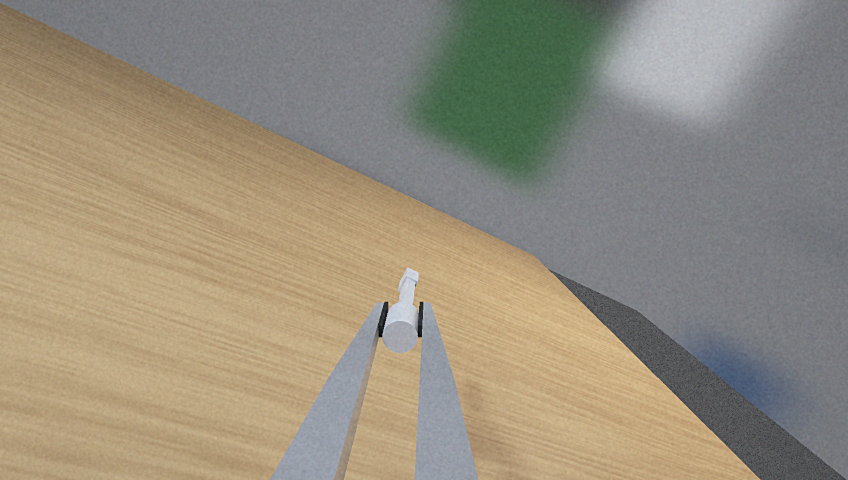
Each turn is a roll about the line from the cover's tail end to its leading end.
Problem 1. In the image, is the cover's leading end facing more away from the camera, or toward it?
away

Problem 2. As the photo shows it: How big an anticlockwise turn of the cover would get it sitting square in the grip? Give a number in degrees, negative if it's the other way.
27

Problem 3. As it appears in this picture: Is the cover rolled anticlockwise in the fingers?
no
